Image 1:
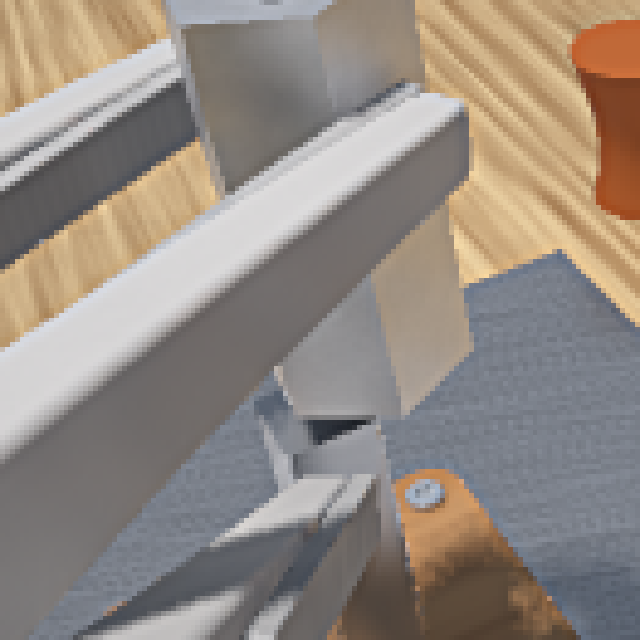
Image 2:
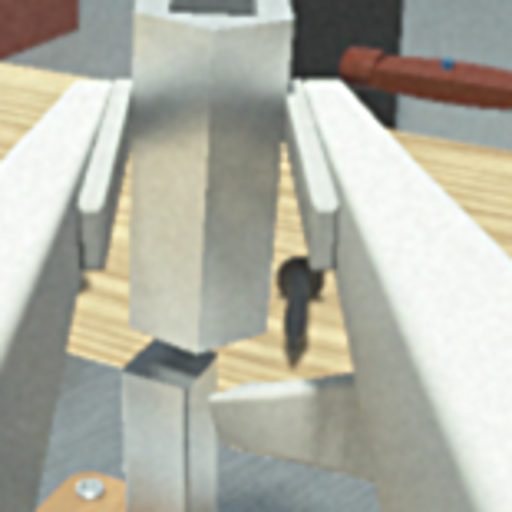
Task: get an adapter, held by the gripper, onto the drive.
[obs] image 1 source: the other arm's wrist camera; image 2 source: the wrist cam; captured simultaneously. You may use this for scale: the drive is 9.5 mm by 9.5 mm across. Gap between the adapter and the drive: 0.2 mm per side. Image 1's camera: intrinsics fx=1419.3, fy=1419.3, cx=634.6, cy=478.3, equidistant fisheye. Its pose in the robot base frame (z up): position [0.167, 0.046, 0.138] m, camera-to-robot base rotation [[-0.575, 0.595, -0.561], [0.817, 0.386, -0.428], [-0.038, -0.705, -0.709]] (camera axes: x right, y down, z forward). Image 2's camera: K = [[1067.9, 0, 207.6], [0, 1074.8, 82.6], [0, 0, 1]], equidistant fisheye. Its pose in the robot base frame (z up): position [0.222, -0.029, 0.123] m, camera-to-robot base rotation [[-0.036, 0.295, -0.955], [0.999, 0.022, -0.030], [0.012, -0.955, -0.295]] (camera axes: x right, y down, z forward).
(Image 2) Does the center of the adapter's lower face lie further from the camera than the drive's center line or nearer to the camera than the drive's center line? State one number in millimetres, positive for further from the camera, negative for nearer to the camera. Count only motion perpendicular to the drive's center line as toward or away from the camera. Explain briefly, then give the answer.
Image 2: lower end at (197, 310), drive at (170, 362)
Image 1: lower end at (367, 351), drive at (314, 409)
Let g be the gap along the axis, d the offset away from image 2's camera, and s the offset to the right in image 2
s ≈ 3.4 mm
In image 2 it looks 6.7 mm out along the axis: 0.85 g + 0.53 d - 0.01 s = 6.7
In image 1 it looks 6.0 mm across the axis (right is positive): 0.78 d + 0.63 s = 6.0
Solving: g = 4.8 mm, d = 4.9 mm
Answer: 4.9

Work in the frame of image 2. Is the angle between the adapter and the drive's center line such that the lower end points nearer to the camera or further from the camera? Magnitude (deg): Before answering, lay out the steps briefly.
Lower end at (197, 310)
30 mm back along its center line: (208, 92)
If it were straight, that would be at (200, 85)
The difference has a component of 5.4 px nearer to the camera
At about 2.58 px/mm, that's 5.4 / 2.58 = 2.1 mm
Its top leans asin(2.1 / 30) = 4° that way, so its lower end points further from the camera
Answer: 4° further

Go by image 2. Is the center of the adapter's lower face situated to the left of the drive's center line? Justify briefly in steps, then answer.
Lower end at (197, 310), drive at (170, 362)
Gap along the axis ≈ 4.8 mm
Pushed straight on, it lands at (197, 342)
Its miss has a component of 26.8 px to the right
Scale that way ≈ 7.8 px/mm
Offset = 26.8 / 7.8 = 3.4 mm
Answer: no

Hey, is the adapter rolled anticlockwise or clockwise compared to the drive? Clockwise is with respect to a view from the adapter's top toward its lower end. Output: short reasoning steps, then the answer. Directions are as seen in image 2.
Across its lower end, its midline runs from (130, 307) to (265, 312)
Matched to the drive, that would run from (138, 292) to (259, 328)
So it's rolled about 25° anticlockwise
Answer: anticlockwise

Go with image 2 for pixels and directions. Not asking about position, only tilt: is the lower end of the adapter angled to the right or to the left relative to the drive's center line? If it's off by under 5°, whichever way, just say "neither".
neither
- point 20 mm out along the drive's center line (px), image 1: (272, 235)
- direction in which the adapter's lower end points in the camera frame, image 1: [0.05, 0.65, 0.76]
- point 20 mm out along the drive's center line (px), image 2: (170, 218)
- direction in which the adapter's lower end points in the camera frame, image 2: [-0.05, 0.93, 0.36]
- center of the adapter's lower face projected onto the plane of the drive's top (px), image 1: (375, 390)

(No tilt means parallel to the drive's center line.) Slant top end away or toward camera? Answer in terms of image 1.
away

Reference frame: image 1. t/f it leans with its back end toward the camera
true
